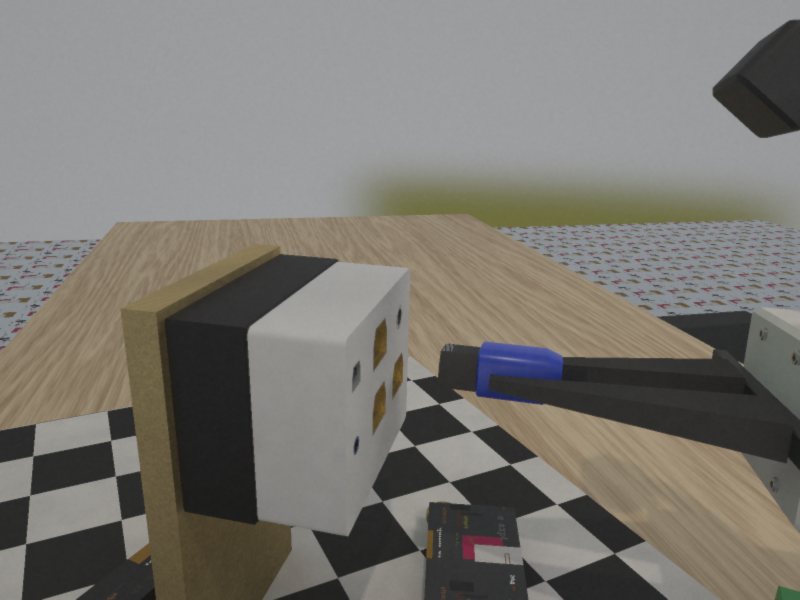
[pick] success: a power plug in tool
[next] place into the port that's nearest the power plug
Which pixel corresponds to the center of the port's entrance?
(397, 374)
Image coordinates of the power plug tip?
(442, 363)
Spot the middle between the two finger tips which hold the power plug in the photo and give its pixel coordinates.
(492, 372)
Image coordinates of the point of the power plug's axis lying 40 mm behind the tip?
(545, 376)
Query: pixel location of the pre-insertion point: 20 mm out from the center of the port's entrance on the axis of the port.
(446, 380)
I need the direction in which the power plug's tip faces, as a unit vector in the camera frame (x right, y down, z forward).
[-0.97, -0.10, 0.22]
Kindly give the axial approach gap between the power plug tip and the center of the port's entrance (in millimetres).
18.4 mm
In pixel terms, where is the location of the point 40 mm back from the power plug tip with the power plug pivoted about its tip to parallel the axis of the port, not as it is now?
(545, 376)
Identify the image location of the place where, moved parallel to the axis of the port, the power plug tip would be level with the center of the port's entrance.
(397, 358)
